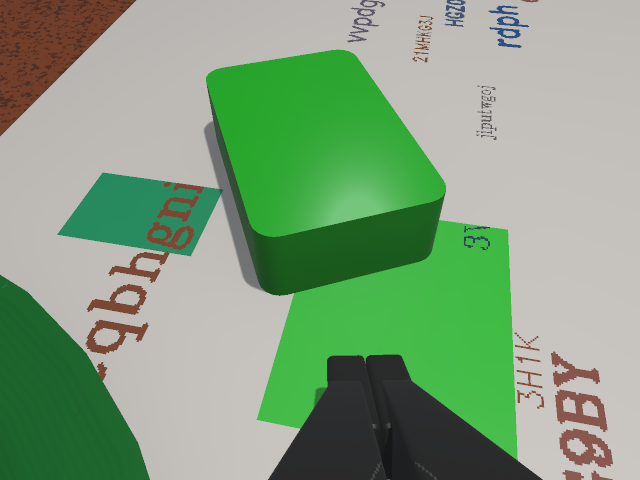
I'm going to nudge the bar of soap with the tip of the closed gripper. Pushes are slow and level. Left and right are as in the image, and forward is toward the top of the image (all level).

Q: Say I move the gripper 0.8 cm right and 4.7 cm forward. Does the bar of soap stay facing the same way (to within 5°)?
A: No

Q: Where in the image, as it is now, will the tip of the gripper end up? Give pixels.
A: (384, 217)

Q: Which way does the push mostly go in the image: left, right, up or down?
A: up

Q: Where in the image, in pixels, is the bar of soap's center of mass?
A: (312, 156)

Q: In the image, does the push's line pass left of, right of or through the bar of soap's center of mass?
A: Right of it

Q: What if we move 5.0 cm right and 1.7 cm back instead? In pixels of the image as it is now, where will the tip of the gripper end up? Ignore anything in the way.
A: (637, 460)
